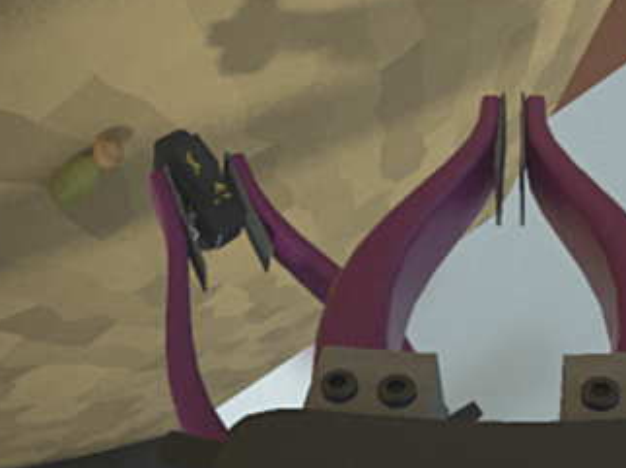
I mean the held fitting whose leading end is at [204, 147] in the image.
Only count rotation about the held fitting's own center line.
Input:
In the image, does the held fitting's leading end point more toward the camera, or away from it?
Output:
toward
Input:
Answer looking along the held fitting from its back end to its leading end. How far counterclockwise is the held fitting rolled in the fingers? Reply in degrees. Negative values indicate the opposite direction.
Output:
-17.0
